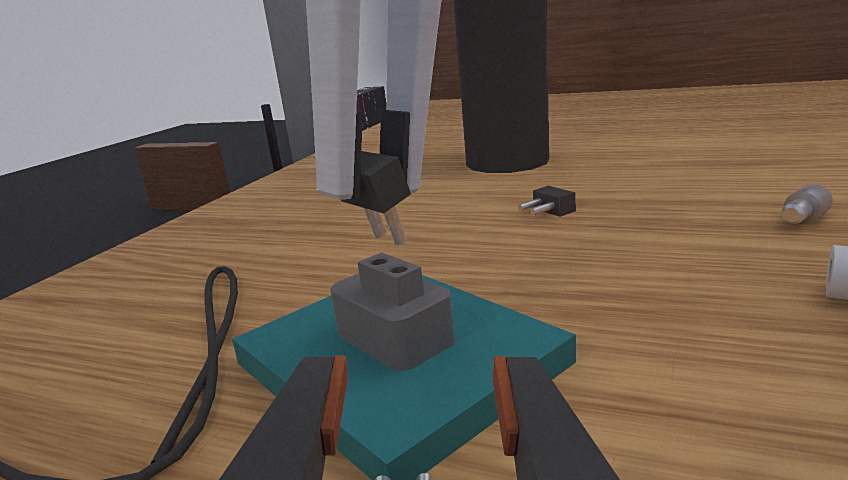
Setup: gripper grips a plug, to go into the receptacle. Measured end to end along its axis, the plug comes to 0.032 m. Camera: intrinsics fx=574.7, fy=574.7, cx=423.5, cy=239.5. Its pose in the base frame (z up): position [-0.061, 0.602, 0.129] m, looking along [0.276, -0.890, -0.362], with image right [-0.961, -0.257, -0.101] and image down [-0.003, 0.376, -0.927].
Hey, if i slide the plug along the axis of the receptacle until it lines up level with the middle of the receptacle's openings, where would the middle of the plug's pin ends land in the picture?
(393, 263)

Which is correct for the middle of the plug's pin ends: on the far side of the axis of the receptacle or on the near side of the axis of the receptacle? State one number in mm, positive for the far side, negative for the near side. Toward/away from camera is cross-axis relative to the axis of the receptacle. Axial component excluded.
0.7

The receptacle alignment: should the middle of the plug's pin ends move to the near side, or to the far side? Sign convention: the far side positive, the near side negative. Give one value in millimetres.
-0.7

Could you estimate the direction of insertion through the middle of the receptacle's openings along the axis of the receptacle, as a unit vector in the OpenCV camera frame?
[0.10, 0.93, 0.36]

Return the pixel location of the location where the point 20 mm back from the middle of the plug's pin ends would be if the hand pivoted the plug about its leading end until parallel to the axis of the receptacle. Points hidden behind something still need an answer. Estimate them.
(383, 185)

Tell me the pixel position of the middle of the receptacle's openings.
(388, 264)

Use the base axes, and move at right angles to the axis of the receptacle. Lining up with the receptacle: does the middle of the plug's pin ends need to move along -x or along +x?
+x

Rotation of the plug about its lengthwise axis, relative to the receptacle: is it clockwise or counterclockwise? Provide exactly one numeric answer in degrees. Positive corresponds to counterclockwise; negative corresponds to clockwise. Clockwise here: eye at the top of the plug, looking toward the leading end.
0.3

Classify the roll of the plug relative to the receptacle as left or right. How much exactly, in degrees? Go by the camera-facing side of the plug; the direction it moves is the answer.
0.3 degrees right

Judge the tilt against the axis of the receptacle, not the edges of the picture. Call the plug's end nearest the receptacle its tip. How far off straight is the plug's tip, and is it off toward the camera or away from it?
8.5°, away from the camera

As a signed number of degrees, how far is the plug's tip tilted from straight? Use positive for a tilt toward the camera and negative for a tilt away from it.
-8.5°

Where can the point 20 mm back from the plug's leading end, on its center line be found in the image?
(372, 190)

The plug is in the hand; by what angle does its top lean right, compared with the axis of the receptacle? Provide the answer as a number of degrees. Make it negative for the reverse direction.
-11.9

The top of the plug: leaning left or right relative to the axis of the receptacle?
Left

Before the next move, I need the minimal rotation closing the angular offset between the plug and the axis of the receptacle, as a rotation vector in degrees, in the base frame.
[12, -8, 0]

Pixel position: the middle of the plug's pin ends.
(390, 237)

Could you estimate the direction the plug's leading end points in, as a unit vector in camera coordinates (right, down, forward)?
[0.29, 0.82, 0.50]

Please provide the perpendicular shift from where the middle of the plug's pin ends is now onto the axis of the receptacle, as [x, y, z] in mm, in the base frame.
[1.7, 1.4, 0.0]

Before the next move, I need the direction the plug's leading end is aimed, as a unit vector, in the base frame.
[-0.14, -0.21, -0.97]

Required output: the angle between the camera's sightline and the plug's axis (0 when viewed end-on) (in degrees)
61.5
